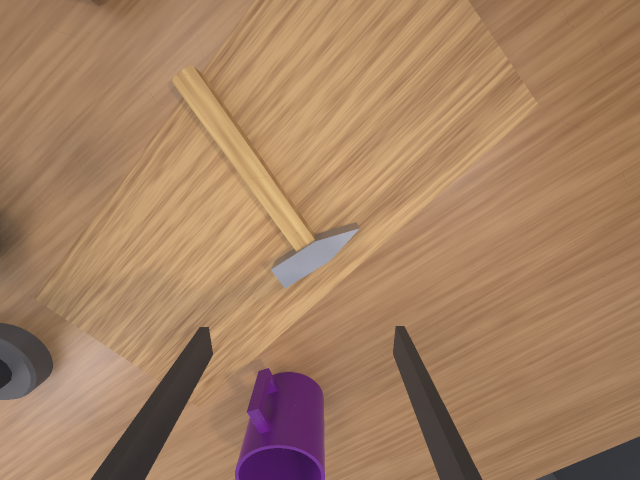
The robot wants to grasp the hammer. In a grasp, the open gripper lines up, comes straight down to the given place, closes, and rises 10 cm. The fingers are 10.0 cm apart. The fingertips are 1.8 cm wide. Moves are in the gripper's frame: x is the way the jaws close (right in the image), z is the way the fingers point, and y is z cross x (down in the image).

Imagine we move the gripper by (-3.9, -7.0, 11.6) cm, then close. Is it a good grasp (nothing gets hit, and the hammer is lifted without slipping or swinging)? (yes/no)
yes

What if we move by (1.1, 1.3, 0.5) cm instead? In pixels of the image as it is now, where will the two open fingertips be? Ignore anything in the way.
(236, 353) and (407, 352)

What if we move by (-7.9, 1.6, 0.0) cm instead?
(76, 365) and (252, 364)

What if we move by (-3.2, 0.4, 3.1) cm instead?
(183, 313) and (333, 312)

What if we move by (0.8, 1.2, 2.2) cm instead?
(239, 333) and (395, 333)
